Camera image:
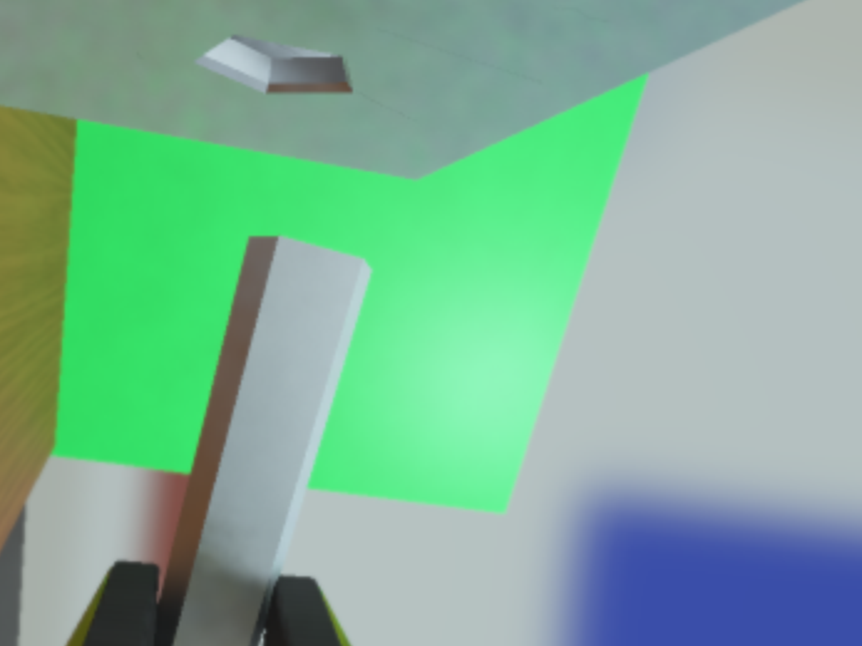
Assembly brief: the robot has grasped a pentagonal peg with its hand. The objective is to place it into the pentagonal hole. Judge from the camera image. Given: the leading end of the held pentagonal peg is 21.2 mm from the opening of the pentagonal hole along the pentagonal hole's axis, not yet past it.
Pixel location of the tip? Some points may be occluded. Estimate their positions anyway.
(313, 251)

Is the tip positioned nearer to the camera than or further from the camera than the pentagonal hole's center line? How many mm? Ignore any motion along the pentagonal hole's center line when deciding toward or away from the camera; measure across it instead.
1.5 mm further

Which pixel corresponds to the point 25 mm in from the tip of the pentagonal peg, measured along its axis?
(266, 421)

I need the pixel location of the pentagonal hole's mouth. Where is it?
(278, 69)

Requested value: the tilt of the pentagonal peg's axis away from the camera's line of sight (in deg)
84

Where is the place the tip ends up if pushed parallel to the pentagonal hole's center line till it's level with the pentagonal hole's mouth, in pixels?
(343, 82)

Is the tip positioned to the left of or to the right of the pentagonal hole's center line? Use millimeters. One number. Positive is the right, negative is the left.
8.9

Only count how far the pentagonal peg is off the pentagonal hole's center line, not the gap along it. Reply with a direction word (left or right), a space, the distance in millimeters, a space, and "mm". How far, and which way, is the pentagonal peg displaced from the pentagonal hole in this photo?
right 8.9 mm

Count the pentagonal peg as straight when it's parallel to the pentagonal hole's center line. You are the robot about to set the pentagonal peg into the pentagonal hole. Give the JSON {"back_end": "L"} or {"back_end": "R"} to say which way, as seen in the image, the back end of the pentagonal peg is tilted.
{"back_end": "L"}

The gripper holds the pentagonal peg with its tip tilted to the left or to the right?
The tip is tilted to the right.

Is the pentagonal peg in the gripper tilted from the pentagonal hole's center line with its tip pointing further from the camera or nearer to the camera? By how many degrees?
1 degree further
